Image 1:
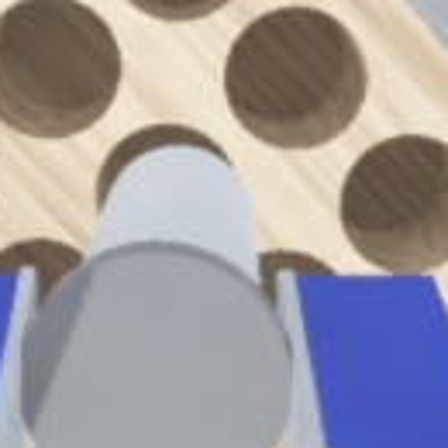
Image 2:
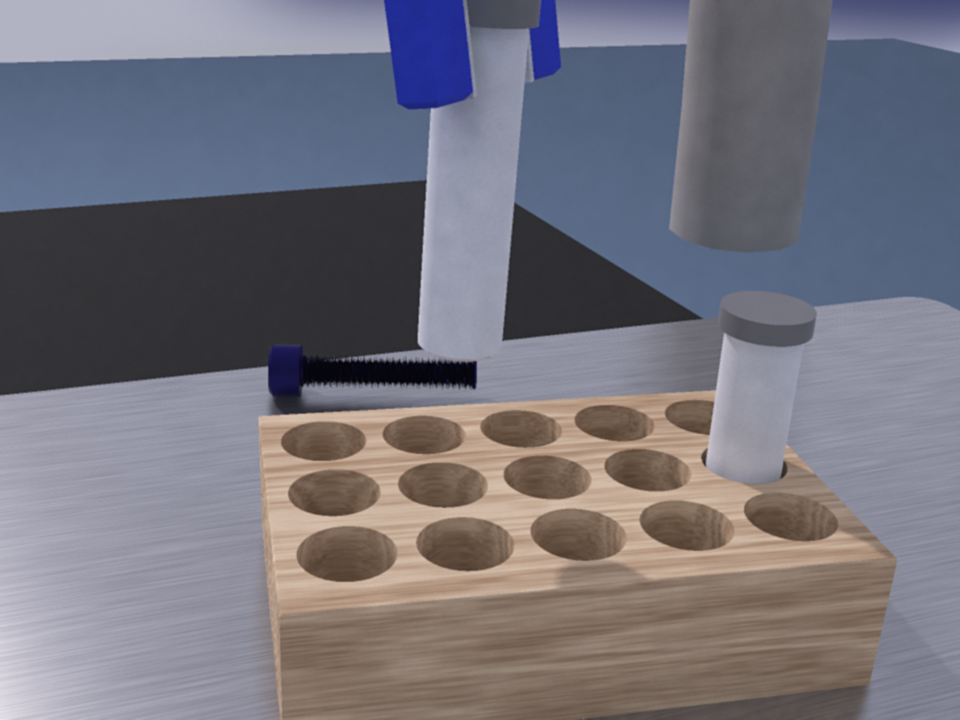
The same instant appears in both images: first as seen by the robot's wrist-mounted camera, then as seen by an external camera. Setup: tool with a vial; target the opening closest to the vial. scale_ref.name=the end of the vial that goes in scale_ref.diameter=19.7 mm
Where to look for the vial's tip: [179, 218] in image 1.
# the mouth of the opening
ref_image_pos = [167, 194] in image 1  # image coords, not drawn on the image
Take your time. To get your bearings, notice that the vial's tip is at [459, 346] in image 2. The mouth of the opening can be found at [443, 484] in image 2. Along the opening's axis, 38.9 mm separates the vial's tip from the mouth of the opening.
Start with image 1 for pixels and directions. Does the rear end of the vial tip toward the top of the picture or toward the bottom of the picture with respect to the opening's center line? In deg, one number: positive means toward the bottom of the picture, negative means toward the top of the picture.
-1
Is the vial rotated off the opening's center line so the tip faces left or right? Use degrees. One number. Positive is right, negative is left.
2
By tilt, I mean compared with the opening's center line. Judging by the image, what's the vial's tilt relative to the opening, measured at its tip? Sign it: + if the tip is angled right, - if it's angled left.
2°
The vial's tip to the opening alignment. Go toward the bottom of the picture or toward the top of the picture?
Down
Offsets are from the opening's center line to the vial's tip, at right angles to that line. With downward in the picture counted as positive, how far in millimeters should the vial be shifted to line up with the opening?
+3.9 mm
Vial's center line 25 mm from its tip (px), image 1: [173, 256]
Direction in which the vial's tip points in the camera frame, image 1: [0.05, -0.12, 0.99]
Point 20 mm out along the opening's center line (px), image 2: [445, 412]
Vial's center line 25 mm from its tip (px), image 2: [466, 244]
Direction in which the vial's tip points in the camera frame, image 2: [-0.07, 0.92, 0.38]
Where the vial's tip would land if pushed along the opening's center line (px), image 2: [453, 491]
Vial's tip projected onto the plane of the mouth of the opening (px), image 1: [176, 169]
